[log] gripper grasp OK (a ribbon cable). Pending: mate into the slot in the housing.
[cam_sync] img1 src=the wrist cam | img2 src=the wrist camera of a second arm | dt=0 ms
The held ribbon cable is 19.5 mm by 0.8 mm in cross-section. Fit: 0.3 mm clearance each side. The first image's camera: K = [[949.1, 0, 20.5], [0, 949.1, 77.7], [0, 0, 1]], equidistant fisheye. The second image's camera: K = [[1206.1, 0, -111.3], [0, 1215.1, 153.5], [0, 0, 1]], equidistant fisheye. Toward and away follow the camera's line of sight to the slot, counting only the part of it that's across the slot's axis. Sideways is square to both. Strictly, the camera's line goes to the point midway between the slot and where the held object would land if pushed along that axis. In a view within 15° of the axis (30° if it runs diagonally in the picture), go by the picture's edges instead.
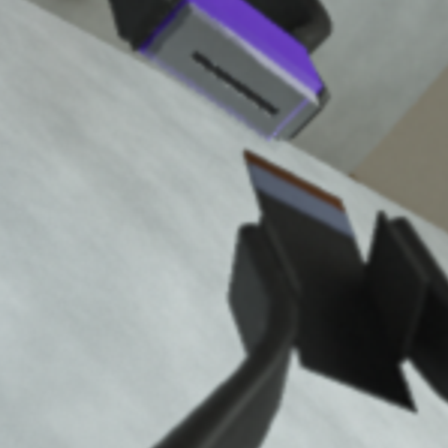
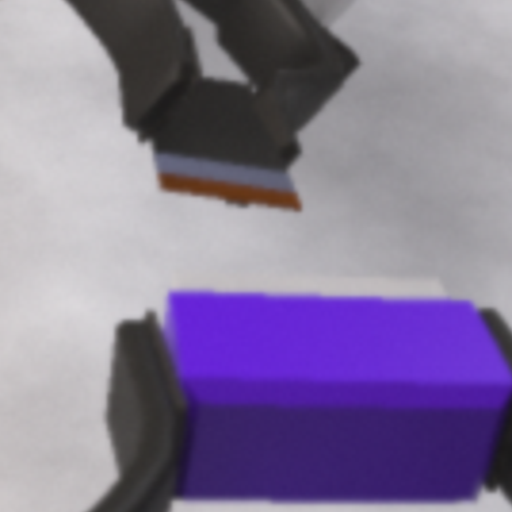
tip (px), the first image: (293, 176)
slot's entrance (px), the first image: (236, 85)
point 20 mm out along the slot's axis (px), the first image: (255, 148)
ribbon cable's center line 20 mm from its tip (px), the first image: (321, 259)
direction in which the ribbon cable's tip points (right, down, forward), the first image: [0.04, -0.49, 0.87]
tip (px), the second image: (232, 198)
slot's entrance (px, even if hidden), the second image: (301, 322)
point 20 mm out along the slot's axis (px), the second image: (272, 237)
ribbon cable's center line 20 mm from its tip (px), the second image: (212, 136)
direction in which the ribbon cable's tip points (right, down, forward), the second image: [-0.11, 0.42, -0.90]
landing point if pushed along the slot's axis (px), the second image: (263, 304)
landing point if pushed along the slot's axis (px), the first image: (263, 90)
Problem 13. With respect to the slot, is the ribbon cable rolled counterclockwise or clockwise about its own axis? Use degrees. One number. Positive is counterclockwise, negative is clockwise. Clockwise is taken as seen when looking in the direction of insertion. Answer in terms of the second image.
6
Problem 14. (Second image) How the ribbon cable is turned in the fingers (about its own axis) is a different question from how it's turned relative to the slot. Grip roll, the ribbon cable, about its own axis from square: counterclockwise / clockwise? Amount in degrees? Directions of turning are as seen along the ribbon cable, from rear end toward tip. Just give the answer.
28 degrees clockwise
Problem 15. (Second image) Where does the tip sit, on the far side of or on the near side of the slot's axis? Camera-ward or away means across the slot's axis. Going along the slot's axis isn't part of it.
near side
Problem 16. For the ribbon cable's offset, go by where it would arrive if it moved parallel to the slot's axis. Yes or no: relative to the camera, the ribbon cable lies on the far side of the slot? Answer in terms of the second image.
No
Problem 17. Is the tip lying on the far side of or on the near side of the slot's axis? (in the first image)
far side
